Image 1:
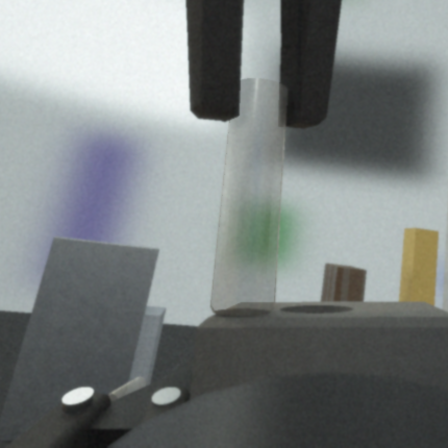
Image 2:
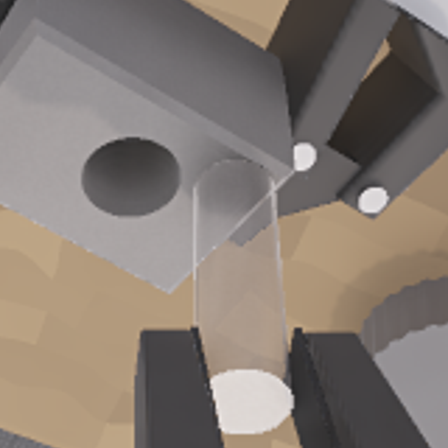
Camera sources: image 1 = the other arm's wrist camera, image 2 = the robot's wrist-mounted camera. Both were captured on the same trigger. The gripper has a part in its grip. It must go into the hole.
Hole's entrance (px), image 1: (316, 308)
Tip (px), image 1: (242, 311)
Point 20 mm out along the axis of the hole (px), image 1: (317, 210)
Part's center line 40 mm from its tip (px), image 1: (258, 110)
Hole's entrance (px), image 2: (130, 178)
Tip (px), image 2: (233, 188)
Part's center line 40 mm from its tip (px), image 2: (242, 375)
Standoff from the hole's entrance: 0.3 mm
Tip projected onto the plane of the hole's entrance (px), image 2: (233, 187)
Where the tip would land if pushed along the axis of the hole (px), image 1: (242, 313)

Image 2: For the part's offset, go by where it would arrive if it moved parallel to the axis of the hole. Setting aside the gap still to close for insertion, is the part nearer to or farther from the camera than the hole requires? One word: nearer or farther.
farther

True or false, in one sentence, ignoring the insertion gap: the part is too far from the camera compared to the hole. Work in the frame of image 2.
True, it is too far from the camera.

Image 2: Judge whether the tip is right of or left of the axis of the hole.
Right

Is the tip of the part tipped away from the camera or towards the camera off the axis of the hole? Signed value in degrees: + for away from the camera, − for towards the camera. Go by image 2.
1
